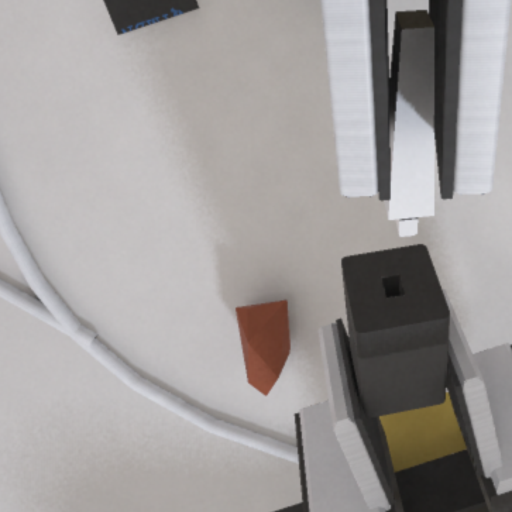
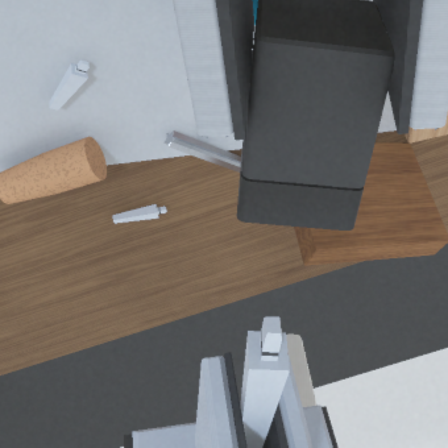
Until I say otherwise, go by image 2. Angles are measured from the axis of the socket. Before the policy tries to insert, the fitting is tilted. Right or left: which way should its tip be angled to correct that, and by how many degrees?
Left, 2 degrees
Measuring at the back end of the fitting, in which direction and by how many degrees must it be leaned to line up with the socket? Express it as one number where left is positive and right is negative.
-2°
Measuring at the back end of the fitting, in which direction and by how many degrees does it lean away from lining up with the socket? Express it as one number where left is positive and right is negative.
+2°
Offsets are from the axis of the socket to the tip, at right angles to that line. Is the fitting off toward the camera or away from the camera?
toward the camera
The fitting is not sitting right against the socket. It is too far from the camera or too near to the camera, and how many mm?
Too near to the camera, by 7.0 mm.
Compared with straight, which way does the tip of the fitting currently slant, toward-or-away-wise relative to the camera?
Away from the camera
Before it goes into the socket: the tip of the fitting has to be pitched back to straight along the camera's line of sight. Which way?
Toward the lens
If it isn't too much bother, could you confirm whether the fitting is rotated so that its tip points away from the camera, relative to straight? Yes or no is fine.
Yes
